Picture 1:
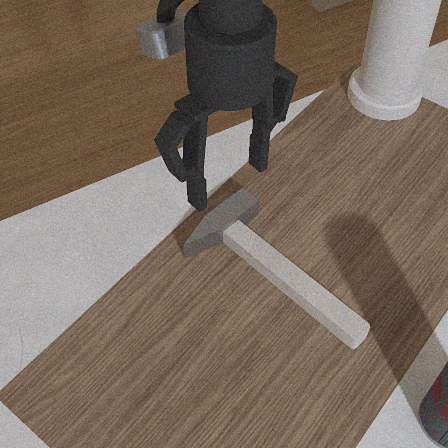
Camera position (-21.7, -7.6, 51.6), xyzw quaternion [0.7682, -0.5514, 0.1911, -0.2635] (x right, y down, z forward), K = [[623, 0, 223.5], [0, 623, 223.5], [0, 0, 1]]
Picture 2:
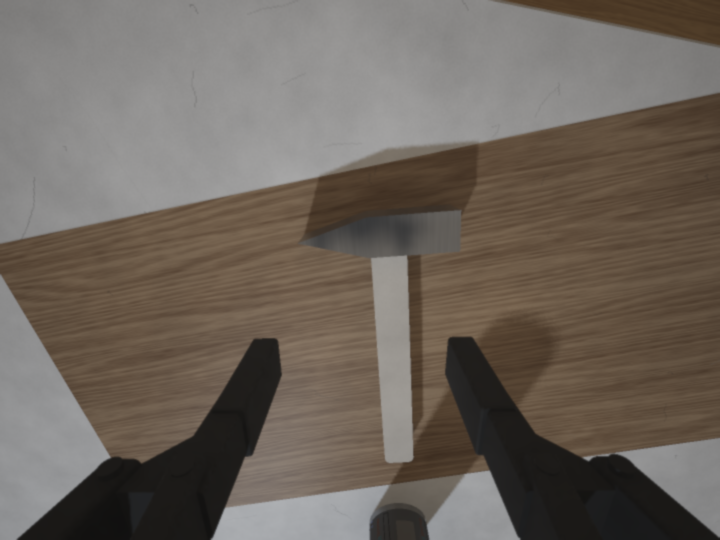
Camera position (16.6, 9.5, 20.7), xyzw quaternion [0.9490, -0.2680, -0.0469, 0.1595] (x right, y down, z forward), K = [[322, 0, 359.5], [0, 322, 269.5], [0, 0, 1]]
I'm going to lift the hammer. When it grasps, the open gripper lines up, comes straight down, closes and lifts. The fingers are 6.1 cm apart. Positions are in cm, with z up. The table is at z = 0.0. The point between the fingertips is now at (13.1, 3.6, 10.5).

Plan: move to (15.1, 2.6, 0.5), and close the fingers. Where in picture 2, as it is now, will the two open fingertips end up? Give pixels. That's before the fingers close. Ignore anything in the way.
(350, 266) and (442, 265)

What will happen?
It's held firmly, and lifts cleanly.
